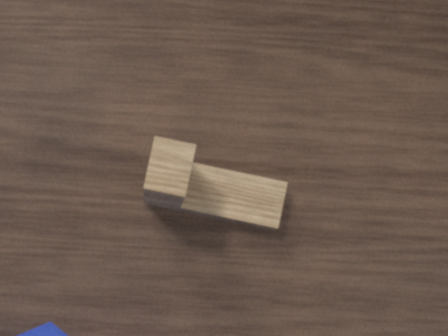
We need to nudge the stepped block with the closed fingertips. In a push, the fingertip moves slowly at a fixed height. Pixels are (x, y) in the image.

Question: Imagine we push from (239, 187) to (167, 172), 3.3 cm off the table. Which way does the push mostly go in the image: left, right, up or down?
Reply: left

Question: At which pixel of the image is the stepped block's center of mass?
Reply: (194, 184)

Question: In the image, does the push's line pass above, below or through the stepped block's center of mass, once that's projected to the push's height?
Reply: Through it

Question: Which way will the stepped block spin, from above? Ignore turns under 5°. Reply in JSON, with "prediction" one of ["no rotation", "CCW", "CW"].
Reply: {"prediction": "no rotation"}
